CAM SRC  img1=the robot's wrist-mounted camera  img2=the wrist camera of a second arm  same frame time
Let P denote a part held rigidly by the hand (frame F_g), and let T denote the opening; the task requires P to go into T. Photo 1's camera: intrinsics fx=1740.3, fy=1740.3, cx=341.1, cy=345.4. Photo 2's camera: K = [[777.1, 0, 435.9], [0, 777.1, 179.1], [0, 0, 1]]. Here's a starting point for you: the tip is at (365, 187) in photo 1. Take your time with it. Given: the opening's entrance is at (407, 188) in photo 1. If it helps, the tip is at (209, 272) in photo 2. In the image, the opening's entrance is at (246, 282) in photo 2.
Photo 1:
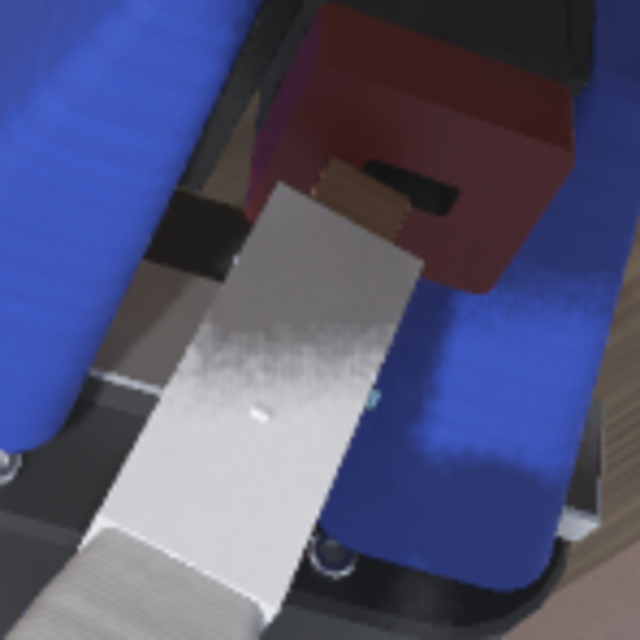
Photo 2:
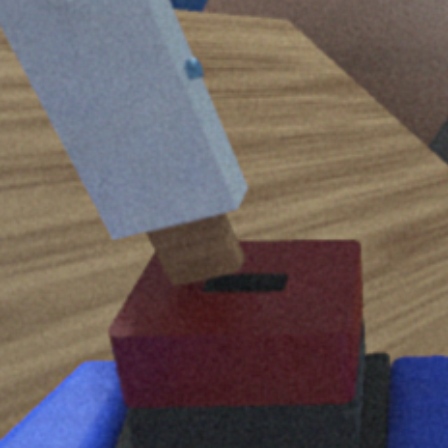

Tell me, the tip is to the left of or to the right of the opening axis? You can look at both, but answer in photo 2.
Left
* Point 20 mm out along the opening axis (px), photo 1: (400, 415)
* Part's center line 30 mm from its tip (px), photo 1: (209, 513)
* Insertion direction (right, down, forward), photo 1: [0.05, -0.73, 0.68]
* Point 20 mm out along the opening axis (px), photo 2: (217, 50)
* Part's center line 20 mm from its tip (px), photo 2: (103, 46)
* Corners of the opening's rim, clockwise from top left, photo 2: (209, 274), (289, 273), (284, 291), (200, 293)
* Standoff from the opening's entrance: 1 mm
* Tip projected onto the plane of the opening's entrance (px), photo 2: (211, 283)
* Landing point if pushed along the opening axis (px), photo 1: (366, 175)
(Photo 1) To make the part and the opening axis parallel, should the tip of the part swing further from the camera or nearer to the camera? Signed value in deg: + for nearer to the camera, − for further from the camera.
4
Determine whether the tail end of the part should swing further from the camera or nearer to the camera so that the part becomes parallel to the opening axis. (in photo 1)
Further
